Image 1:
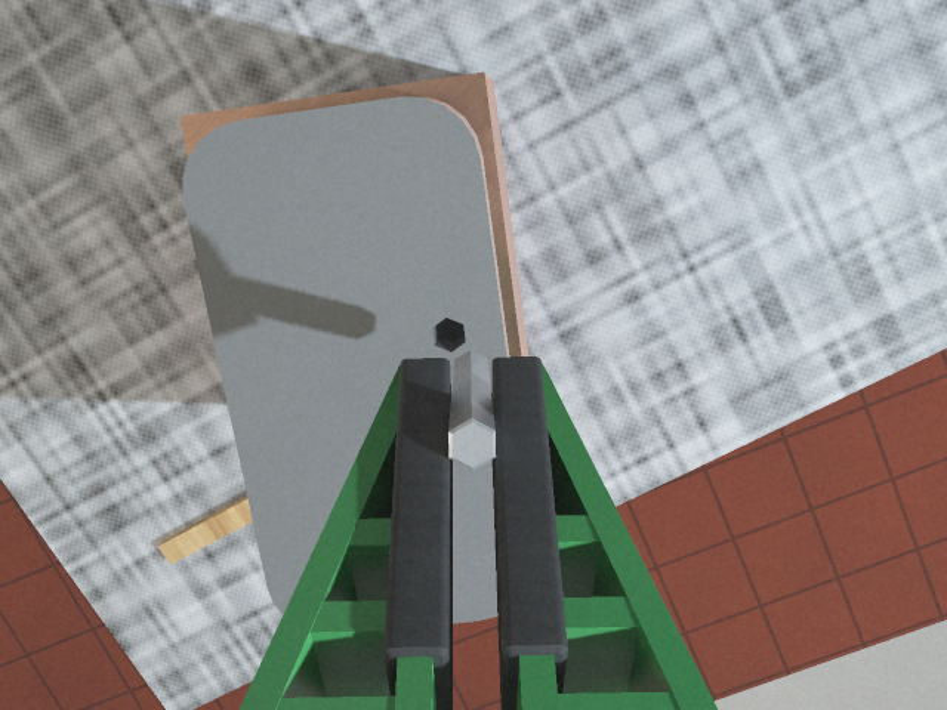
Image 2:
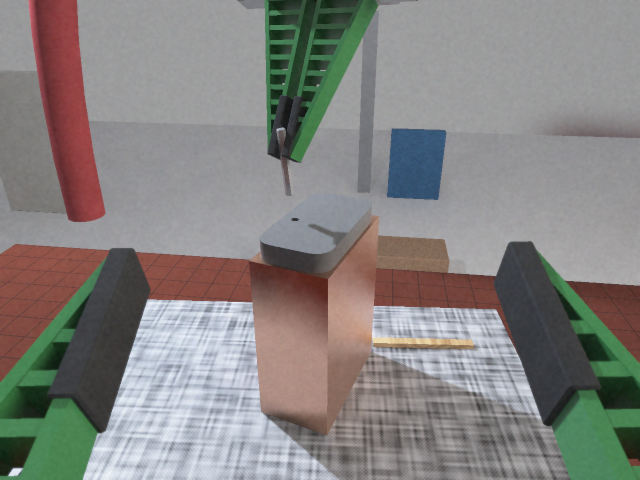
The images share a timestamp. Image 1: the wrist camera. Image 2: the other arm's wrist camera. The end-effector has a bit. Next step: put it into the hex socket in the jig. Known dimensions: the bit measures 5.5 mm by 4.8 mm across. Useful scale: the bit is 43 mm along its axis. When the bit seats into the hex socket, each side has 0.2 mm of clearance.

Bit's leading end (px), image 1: (471, 368)
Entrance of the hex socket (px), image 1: (449, 335)
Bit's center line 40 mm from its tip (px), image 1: (472, 437)
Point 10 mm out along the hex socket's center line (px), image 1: (445, 351)
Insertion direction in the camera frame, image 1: [0.04, -0.26, 0.96]
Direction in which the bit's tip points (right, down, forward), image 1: [0.00, -0.16, 0.99]
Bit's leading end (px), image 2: (289, 194)
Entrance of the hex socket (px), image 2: (294, 219)
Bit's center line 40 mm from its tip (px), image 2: (281, 133)
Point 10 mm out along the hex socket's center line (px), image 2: (294, 205)
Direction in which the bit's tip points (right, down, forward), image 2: [0.09, 0.86, 0.51]
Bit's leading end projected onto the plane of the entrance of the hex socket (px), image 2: (290, 217)
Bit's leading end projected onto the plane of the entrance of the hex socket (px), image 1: (474, 340)
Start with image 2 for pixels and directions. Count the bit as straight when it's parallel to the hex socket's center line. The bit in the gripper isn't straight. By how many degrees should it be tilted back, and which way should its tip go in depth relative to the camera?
3.7°, tip toward the camera
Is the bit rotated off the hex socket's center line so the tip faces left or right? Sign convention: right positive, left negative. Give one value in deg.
5.2
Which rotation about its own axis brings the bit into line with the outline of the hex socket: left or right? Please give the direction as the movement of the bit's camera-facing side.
Right
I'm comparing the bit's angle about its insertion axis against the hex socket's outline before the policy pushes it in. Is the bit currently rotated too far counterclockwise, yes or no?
No.
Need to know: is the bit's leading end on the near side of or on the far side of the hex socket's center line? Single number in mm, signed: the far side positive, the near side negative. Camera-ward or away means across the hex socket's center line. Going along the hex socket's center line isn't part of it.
3
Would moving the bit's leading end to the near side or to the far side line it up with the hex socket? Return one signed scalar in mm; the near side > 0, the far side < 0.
3
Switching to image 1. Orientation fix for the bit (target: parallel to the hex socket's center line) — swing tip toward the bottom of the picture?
No
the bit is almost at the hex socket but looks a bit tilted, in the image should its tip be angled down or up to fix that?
its tip should be angled up.
